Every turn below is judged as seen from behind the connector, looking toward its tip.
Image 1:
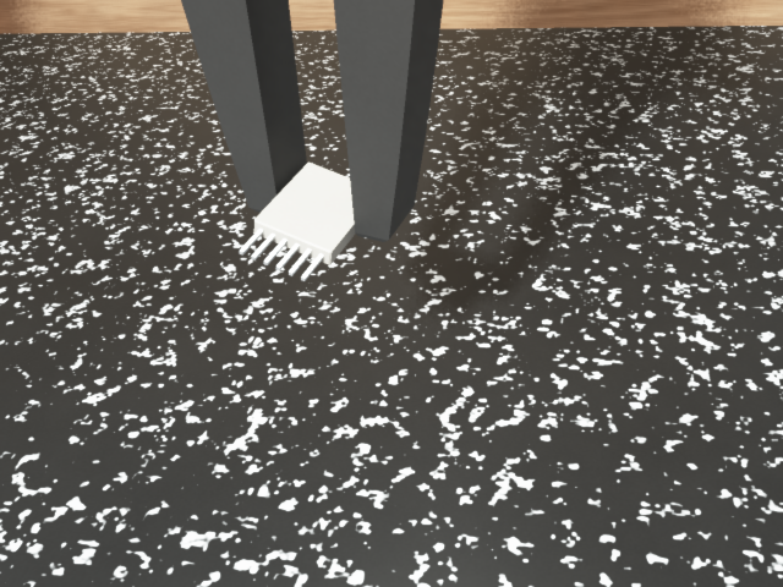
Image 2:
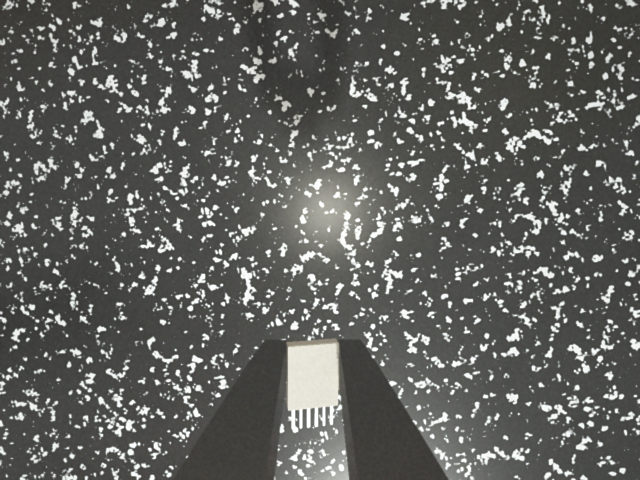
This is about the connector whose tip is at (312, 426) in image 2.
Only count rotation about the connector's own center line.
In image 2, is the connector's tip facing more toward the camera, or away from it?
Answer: Away

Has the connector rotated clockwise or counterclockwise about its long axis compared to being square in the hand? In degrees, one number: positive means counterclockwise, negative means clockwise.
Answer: 11

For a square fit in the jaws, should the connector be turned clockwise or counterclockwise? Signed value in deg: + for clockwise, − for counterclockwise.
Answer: 11

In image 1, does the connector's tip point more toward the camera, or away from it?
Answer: Toward
